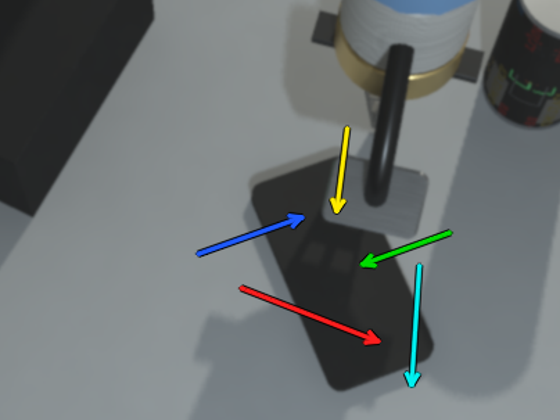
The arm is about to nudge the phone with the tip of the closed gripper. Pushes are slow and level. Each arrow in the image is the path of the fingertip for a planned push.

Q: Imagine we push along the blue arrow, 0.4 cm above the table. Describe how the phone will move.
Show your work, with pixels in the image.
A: The push goes from [198, 253] to [301, 217].
In the image, it goes mostly right.
The center of mass is at [340, 270].
The push's line passes above the center of mass.
Pushing right, above the center of mass, turns it clockwise.
Answer: It slides, and turns clockwise by about 15° (seen from above).
